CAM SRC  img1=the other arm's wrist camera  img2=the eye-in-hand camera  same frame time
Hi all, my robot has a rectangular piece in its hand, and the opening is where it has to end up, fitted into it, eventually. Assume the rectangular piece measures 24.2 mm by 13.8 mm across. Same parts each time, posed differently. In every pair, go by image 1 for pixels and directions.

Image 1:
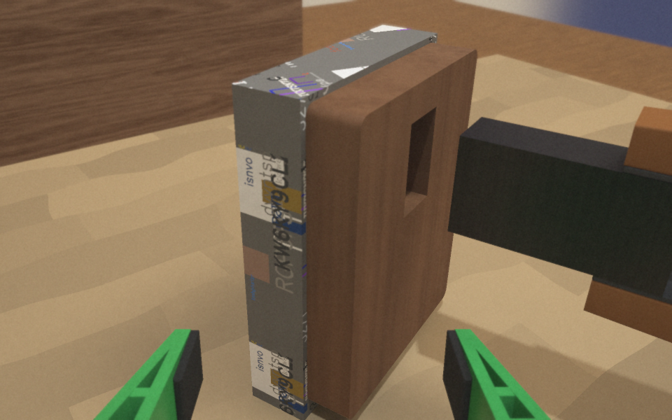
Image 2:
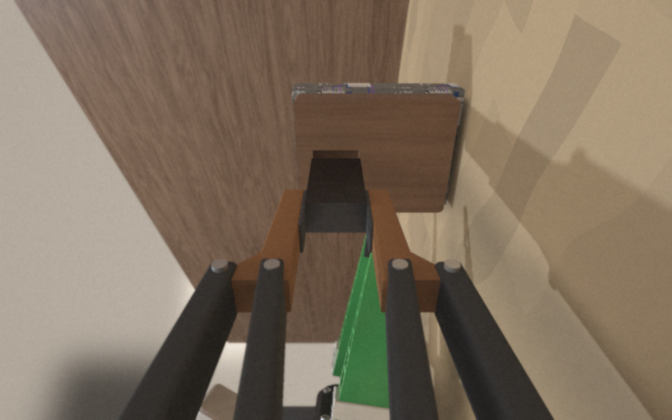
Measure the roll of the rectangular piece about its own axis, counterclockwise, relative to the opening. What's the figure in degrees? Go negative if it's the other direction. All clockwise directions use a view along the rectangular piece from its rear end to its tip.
0
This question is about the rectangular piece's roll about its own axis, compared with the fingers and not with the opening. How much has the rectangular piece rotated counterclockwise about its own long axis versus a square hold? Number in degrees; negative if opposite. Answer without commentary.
0

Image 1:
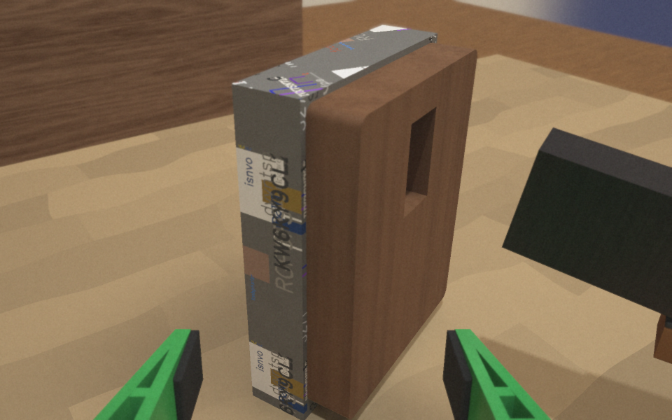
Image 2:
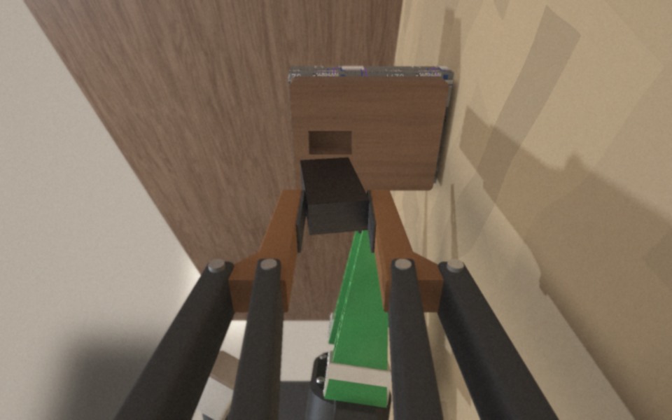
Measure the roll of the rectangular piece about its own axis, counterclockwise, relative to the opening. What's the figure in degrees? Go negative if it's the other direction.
0
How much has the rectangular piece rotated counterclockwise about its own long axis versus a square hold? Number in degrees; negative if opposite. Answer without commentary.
0
